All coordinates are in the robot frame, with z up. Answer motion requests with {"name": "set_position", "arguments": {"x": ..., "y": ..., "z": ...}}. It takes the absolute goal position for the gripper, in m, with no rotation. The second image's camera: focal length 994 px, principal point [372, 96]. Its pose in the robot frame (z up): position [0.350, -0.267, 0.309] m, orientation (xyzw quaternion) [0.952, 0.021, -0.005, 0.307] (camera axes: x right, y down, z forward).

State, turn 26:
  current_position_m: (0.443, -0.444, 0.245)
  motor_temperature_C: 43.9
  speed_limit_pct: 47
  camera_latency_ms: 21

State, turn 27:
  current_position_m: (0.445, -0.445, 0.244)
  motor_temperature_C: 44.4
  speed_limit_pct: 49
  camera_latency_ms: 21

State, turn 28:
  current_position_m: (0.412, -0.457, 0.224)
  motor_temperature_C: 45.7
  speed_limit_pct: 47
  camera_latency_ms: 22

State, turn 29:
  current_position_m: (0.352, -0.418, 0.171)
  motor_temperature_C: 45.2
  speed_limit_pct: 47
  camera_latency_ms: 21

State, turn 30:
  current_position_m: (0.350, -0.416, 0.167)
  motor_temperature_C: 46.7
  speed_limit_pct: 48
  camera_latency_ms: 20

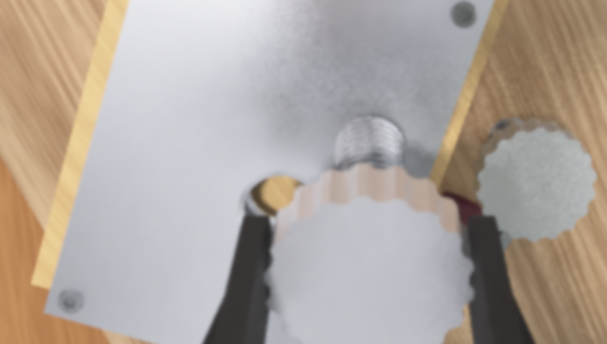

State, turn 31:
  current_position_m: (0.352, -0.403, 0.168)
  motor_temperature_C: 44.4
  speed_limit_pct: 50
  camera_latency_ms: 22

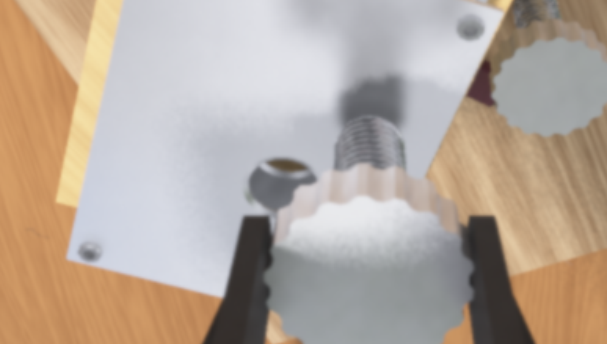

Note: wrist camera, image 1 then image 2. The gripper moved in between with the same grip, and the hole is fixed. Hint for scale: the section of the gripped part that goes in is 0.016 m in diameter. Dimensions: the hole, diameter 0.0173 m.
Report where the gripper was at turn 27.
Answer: (0.445, -0.445, 0.244)
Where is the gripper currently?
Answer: (0.352, -0.403, 0.168)
